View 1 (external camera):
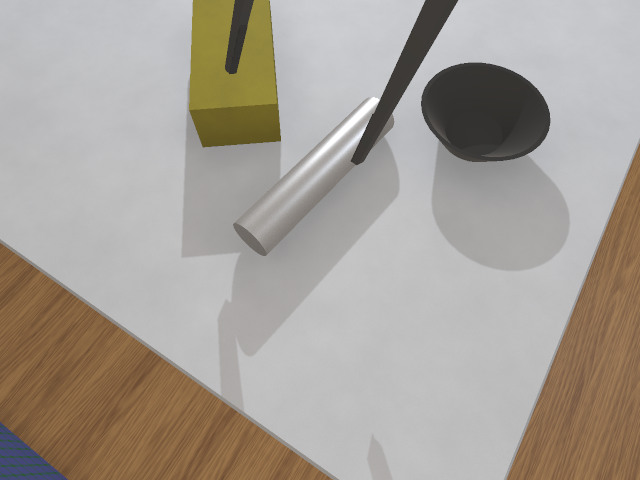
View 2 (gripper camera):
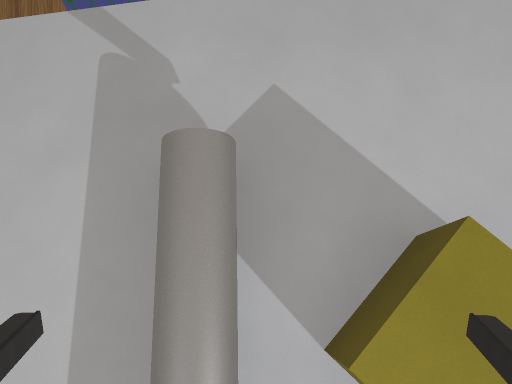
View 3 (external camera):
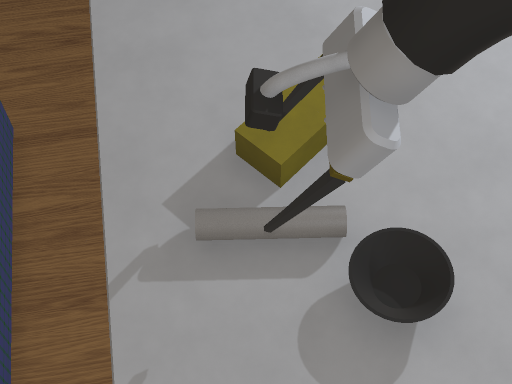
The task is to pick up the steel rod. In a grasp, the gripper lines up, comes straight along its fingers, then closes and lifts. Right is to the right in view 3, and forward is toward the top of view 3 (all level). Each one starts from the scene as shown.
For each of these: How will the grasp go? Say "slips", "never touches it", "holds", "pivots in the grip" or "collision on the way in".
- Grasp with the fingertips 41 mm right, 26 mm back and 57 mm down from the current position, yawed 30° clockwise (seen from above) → pivots in the grip
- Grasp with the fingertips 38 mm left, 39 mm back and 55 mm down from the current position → pivots in the grip
